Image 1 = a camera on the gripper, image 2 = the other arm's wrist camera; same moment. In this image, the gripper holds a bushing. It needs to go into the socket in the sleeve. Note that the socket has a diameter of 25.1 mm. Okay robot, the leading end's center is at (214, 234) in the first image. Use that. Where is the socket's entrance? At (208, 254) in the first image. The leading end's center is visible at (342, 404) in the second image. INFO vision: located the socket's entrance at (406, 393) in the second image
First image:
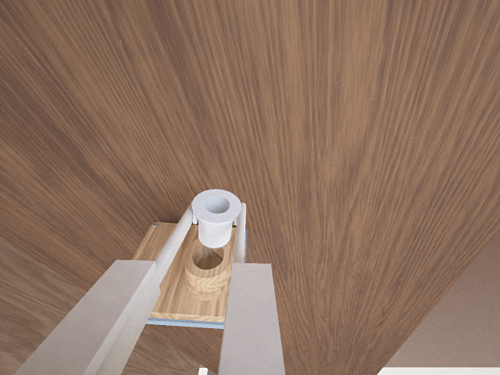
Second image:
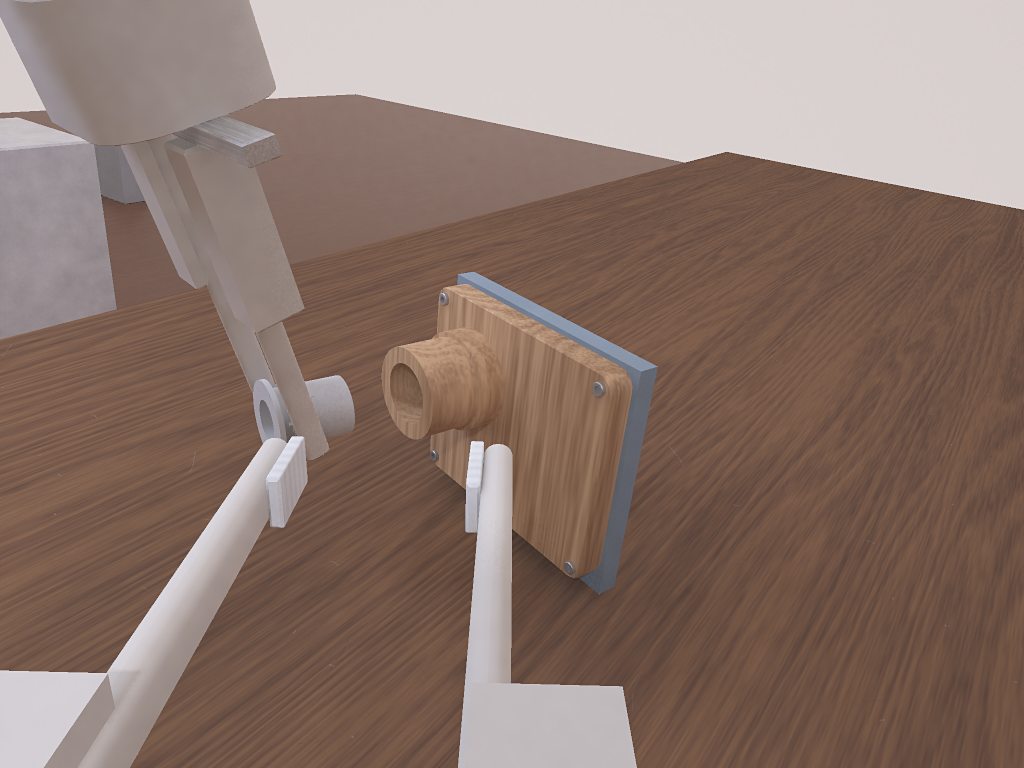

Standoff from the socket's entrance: 24.9 mm

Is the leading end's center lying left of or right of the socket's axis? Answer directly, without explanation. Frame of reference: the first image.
Right
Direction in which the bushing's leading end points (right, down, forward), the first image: [-0.16, 0.78, 0.60]
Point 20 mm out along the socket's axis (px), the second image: (361, 404)
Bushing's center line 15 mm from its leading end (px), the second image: (305, 412)

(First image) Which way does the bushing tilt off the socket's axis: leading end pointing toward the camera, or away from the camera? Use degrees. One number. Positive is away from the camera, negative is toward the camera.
0.0

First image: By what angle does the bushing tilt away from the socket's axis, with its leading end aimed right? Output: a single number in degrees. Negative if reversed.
-5.4
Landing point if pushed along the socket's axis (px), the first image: (216, 254)
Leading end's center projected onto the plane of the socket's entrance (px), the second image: (398, 390)
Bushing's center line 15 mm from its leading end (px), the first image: (215, 220)
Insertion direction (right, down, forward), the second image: [0.78, -0.21, 0.59]
